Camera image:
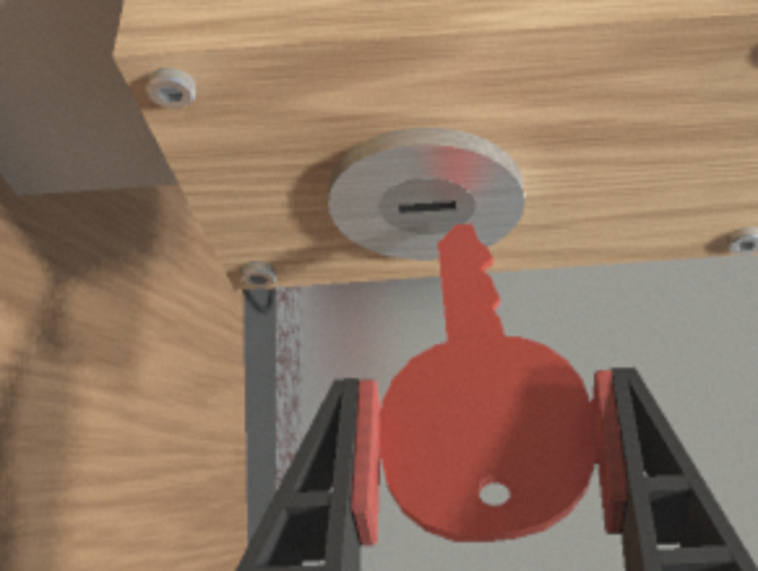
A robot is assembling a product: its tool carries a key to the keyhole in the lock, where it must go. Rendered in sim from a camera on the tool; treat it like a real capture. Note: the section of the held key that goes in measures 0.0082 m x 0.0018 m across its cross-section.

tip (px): (464, 227)
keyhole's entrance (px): (427, 207)
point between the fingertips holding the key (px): (486, 393)
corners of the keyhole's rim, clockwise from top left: (397, 204), (455, 200), (456, 209), (399, 213)
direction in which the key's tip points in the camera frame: [-0.12, -0.82, 0.56]
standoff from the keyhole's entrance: 3.2 mm
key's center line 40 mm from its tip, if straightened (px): (474, 486)
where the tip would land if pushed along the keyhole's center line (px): (463, 210)
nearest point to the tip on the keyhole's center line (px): (427, 224)

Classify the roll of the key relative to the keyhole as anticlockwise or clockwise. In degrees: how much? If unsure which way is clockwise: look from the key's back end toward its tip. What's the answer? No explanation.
clockwise, 2.5°

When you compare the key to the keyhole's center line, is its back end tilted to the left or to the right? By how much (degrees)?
right, 3.3°

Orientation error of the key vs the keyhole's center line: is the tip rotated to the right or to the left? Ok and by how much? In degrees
left, 3.3°

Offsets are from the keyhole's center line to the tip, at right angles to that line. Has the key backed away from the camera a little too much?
Yes

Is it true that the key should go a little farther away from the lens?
No

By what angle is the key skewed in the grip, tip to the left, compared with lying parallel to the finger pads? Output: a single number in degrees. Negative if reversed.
4.1

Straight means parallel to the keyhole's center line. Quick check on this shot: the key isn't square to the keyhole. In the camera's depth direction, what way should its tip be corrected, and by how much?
Toward the camera, 2.3°

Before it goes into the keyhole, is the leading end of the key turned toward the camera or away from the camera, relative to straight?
away
